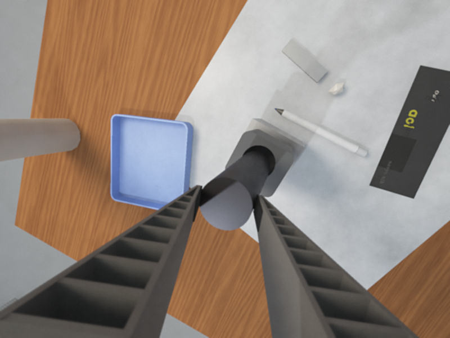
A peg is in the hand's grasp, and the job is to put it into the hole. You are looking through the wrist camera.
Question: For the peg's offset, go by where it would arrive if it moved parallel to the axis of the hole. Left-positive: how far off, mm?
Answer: 2.3 mm
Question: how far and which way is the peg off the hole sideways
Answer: 2.3 mm left
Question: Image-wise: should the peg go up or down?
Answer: Up
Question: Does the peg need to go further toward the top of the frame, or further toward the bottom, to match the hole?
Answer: Further toward the top
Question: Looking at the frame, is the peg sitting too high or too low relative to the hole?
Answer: Too low
